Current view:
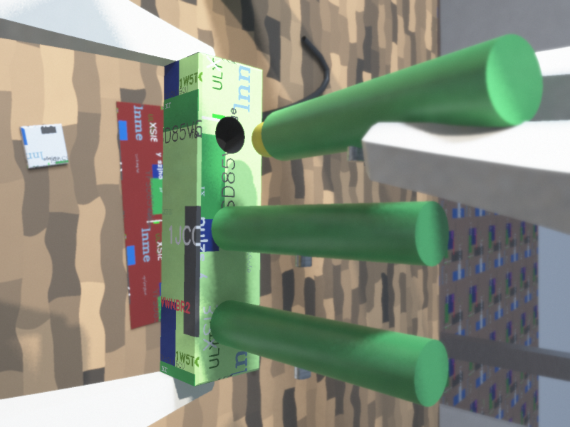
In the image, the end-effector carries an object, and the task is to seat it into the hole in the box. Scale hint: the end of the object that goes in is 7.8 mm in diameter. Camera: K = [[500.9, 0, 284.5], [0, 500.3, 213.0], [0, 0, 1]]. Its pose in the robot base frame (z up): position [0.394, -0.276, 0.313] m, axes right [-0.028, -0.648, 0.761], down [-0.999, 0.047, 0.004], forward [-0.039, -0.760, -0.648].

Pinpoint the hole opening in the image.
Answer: (230, 135)

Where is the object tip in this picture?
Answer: (266, 139)

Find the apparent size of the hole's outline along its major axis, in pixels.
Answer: 37

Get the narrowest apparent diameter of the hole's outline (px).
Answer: 28

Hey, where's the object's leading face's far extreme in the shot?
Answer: (280, 137)

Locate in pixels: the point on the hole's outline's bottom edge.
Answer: (233, 153)

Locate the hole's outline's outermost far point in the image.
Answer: (244, 132)

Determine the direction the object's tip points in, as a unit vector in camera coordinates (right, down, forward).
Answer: [-0.51, -0.01, 0.86]

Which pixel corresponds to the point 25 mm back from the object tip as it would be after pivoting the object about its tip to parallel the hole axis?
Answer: (354, 125)

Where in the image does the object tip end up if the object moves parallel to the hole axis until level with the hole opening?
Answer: (231, 145)

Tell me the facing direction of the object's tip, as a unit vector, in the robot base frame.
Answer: [-0.01, -0.32, -0.95]

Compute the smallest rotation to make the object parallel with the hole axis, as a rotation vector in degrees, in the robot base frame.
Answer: [13, 0, 0]

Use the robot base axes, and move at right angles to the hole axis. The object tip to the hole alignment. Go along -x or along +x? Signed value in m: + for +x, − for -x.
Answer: 0.0025

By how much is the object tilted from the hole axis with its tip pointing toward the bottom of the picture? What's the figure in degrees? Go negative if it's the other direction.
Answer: 2

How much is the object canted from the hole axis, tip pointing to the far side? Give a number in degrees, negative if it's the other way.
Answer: 13

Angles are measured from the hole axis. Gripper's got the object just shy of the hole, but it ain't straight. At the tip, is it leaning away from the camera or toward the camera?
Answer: Away

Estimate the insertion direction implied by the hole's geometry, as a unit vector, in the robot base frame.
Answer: [-0.01, -0.10, -0.99]

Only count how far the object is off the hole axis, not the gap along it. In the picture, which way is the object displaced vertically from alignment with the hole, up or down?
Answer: Down
